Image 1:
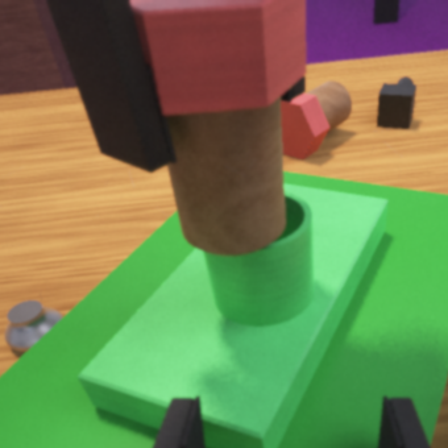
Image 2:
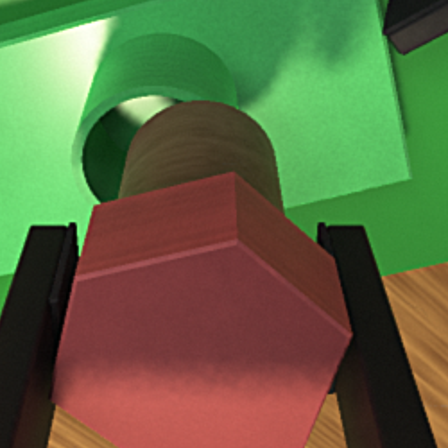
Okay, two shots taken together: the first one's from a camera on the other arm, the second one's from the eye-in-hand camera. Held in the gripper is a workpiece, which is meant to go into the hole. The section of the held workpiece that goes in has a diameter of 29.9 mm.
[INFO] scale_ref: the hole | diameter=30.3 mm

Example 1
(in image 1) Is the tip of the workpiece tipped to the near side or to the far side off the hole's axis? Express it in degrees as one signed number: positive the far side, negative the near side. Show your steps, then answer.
If it were straight, the workpiece would be seen about 58° from end-on
It's seen about 57° from end-on
Its rear end leans 58 - 57 = 1° to the near side, so its tip points to the far side
Final answer: 1
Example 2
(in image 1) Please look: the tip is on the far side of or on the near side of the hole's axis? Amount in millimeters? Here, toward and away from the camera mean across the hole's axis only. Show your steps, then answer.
Image 1: tip at (234, 229), hole at (254, 217)
Image 2: tip at (201, 164), hole at (156, 164)
Let g be the gap along the axis, d the offset away from image 1's camera, and s the offset to the right in image 1
s ≈ -6.4 mm
In image 1 it looks -2.9 mm out along the axis: 0.86 g + 0.51 d + 0.01 s = -2.9
In image 2 it looks 8.9 mm across the axis (right is positive): -0.59 d - 0.8 s = 8.9
Solving: g = 0.5 mm, d = -6.4 mm
Final answer: near side, 6.4 mm
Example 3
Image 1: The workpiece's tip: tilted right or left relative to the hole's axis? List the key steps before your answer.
Tip at (234, 229)
50 mm back along its center line: (208, 31)
If it were straight, that would be at (202, 31)
The difference has a component of 6.3 px right
At about 4.63 px/mm, that's 6.3 / 4.63 = 1.4 mm
Its rear end leans asin(1.4 / 50) = 2° that way, so its tip points left
Final answer: left
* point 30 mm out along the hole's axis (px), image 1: (241, 114)
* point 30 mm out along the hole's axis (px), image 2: (147, 253)
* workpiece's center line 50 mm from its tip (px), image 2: (196, 330)
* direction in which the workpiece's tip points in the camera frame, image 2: [0.02, -0.43, 0.90]
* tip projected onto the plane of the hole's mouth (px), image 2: (201, 163)
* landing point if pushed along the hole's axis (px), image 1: (234, 231)
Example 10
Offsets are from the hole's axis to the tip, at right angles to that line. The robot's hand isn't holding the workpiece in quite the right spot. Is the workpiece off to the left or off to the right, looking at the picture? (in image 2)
It's off to the right.
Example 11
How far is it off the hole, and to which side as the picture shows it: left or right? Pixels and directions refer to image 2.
9.0 mm to the right
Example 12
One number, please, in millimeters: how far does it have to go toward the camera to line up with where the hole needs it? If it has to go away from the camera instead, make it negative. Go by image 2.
-0.8 mm
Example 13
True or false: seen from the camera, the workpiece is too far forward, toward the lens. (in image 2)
True
